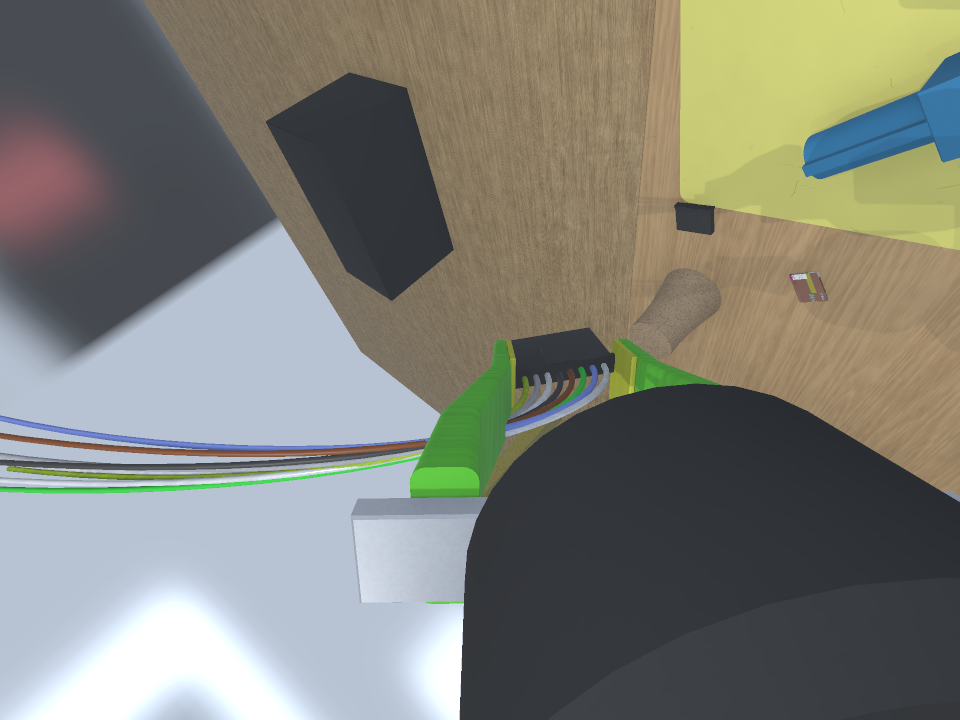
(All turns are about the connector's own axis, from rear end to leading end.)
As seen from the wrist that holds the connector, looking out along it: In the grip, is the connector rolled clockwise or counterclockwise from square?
Counterclockwise
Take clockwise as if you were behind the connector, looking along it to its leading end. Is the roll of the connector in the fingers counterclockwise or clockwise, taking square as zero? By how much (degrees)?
7 degrees counterclockwise
